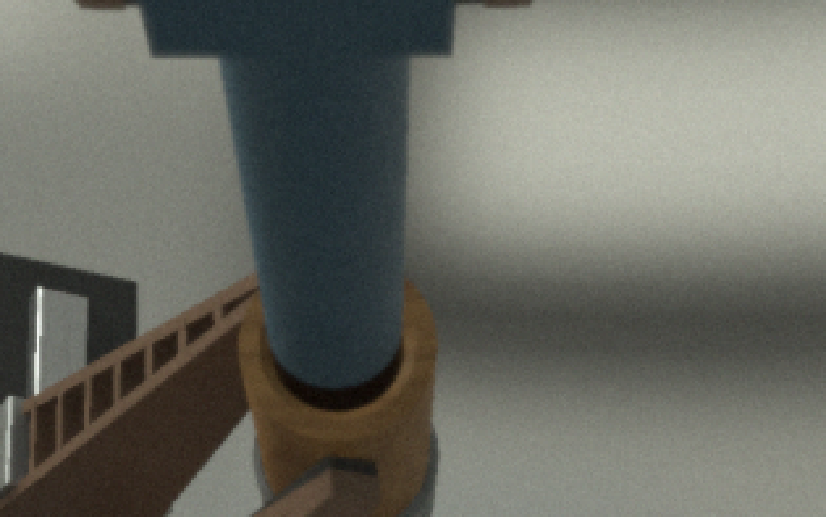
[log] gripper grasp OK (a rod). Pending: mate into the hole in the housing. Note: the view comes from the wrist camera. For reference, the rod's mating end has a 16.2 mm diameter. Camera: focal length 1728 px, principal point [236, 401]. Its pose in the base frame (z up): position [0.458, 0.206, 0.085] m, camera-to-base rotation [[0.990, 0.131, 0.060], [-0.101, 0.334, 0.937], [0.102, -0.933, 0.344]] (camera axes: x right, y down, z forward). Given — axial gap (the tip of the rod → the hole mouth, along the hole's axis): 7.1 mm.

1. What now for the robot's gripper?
It's lined up and straight, so slide it straight in.
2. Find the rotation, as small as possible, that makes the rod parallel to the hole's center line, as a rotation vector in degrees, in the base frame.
[0, 0, 0]
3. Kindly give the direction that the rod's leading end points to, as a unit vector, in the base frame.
[0.18, 0.98, 0.04]
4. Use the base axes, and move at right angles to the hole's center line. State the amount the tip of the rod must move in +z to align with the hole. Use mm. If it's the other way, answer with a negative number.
0.0
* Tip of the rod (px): [334, 324]
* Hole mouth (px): [337, 344]
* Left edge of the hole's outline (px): [270, 350]
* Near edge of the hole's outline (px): [342, 408]
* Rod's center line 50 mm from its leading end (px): [320, 129]
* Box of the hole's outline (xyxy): [270, 283, 404, 407]
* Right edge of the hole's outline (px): [404, 339]
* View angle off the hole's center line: 20.4°
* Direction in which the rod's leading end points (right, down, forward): [0.08, 0.31, 0.95]
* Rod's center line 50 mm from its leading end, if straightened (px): [319, 129]
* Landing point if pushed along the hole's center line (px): [336, 344]
